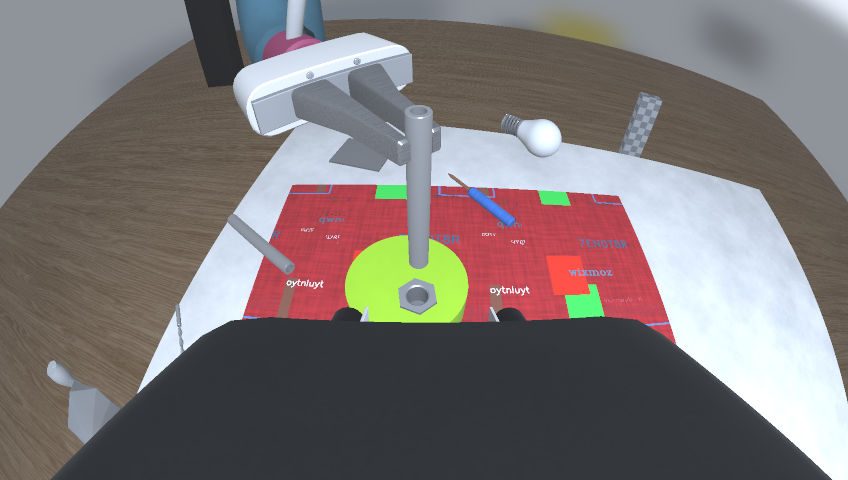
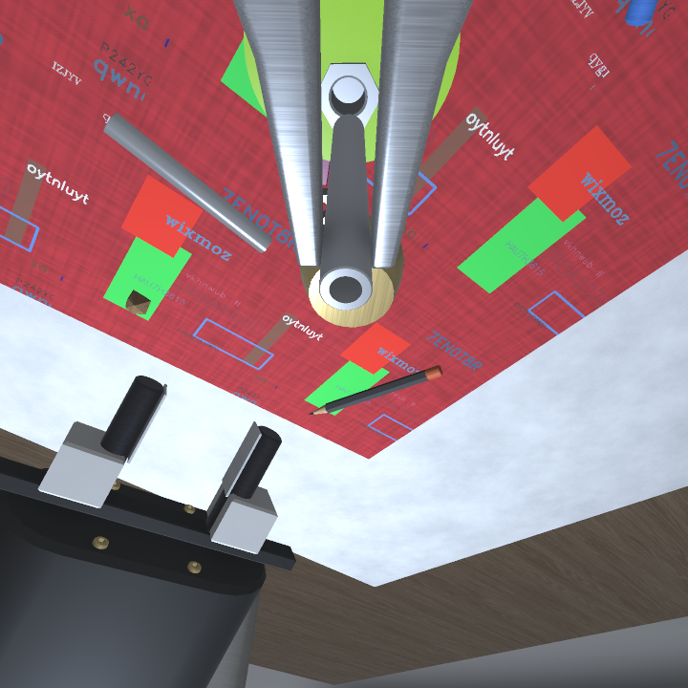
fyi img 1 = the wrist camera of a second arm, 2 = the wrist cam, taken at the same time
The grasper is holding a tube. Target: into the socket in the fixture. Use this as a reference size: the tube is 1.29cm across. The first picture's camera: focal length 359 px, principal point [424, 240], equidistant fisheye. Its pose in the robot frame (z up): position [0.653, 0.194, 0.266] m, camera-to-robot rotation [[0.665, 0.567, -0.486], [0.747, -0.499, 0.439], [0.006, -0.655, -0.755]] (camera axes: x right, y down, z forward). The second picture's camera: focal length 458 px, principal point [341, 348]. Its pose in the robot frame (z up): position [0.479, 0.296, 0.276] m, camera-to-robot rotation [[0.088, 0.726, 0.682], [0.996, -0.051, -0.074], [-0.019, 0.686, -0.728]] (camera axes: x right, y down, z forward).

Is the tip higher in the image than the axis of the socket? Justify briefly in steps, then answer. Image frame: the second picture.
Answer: Tip at [348, 130], socket at [348, 97]
Gap along the axis ≈ 43.3 mm
Pushed straight in, it lands at [349, 100]
Its miss has a component of 2.9 px toward the bottom of the picture
Scale that way ≈ 2.29 px/mm
Offset = 2.9 / 2.29 = 1.3 mm
Answer: no
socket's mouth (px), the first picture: [417, 295]
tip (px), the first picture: [418, 261]
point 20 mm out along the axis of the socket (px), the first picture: [417, 280]
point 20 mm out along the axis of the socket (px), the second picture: [347, 110]
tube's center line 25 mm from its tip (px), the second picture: [348, 153]
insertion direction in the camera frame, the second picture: [0.02, -0.69, 0.73]
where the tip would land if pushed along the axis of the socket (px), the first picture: [419, 295]
